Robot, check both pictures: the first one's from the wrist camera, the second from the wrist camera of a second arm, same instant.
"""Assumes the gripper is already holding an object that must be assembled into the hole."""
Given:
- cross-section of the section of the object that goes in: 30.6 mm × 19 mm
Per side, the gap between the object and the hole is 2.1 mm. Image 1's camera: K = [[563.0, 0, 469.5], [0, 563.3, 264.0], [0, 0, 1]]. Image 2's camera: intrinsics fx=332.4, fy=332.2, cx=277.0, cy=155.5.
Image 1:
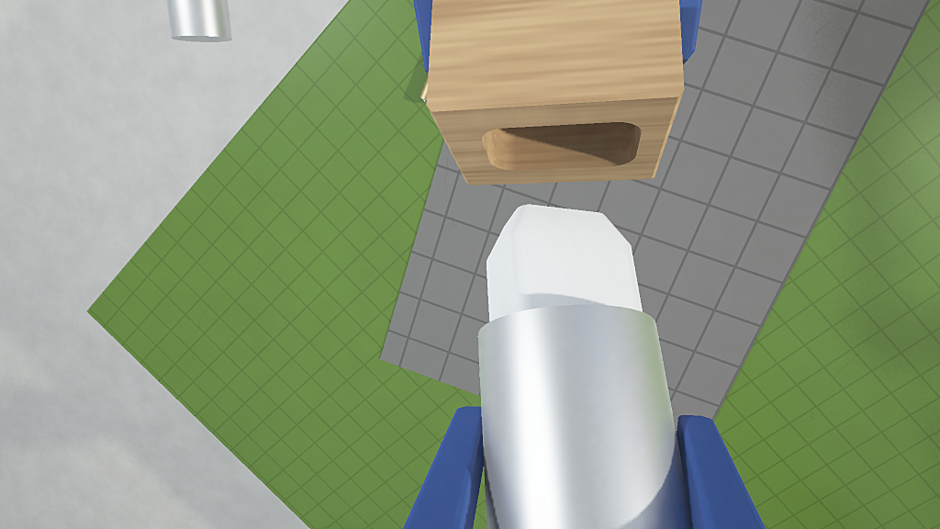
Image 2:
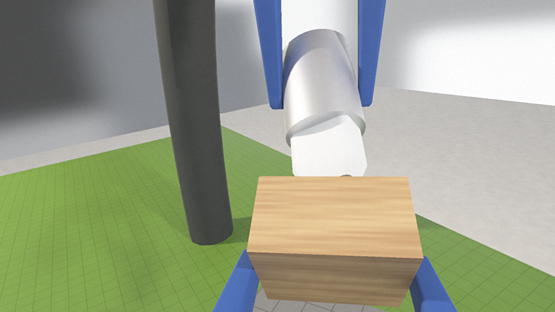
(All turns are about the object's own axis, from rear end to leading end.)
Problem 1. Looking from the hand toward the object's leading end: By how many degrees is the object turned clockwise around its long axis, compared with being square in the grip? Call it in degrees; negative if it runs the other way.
26

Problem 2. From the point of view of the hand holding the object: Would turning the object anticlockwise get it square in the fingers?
Yes

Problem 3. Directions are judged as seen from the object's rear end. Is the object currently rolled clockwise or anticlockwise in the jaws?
Clockwise

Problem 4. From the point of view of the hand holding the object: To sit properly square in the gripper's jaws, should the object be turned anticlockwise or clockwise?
Anticlockwise
